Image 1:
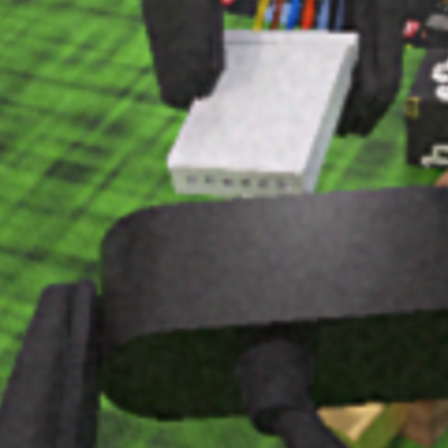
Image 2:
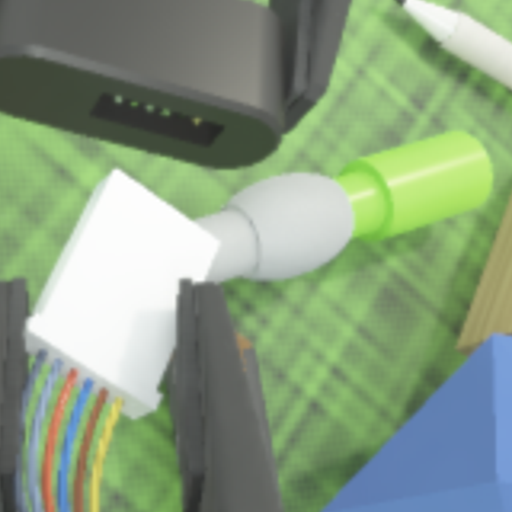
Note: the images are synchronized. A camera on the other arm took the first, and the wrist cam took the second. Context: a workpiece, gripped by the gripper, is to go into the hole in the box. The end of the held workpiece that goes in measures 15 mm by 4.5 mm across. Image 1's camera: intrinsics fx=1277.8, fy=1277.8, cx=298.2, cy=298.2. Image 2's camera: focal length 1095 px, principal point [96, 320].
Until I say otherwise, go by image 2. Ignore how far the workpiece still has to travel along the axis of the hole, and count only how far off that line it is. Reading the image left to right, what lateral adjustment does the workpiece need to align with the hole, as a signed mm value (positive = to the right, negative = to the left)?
-0.8 mm

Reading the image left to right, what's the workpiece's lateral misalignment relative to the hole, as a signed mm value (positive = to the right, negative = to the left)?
+0.8 mm

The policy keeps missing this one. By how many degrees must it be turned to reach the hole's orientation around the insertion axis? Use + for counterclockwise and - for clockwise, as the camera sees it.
8°

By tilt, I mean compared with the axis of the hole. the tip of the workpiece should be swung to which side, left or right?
left

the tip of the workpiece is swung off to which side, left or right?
right

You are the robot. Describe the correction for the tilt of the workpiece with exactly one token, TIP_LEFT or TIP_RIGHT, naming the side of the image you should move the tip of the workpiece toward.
TIP_LEFT

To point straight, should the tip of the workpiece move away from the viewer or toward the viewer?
toward

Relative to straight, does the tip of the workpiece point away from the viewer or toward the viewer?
away

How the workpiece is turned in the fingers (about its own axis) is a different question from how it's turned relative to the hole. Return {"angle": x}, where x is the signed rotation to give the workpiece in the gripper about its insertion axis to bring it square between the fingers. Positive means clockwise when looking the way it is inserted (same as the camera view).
{"angle": -29}

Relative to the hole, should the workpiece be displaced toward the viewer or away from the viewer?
Toward the viewer

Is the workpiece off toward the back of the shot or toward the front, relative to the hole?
Toward the back
